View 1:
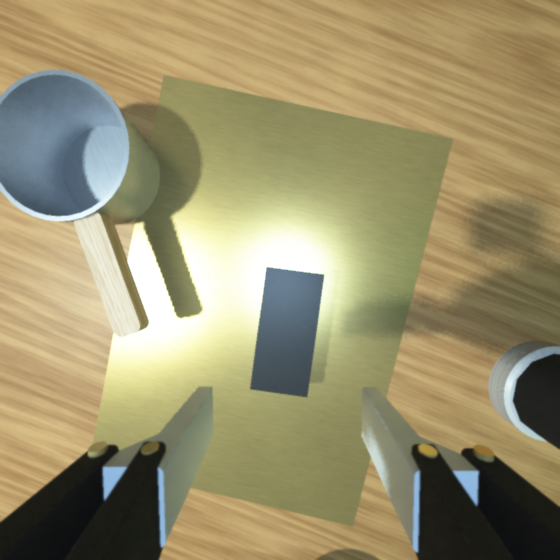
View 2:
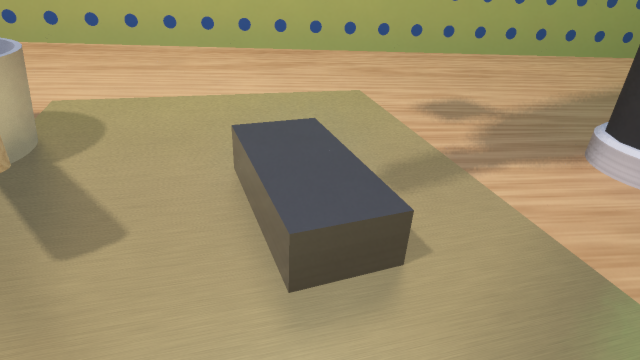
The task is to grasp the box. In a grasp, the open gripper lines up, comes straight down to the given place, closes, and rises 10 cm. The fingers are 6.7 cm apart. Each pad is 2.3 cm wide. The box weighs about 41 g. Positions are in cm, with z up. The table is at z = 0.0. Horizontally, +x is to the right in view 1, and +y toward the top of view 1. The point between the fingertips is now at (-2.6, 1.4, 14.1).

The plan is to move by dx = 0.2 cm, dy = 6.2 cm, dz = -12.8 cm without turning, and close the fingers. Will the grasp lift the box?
Yes

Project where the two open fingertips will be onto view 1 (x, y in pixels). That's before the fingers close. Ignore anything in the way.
(253, 269) and (325, 269)

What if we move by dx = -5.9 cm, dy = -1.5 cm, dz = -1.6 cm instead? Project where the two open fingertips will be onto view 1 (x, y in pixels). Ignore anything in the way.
(109, 421) and (237, 422)

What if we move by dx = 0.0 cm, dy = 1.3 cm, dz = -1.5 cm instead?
(220, 369) and (353, 370)

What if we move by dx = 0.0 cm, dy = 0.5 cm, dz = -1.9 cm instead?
(223, 381) and (351, 382)

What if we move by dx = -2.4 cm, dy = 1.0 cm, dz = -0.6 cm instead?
(167, 382) and (308, 382)

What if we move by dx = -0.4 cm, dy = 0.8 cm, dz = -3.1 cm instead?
(221, 366) and (339, 366)

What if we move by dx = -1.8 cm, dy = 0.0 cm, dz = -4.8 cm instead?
(205, 369) and (311, 369)

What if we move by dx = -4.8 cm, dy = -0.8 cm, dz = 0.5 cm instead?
(101, 433) and (252, 434)

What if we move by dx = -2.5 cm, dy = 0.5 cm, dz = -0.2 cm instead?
(159, 397) and (304, 397)
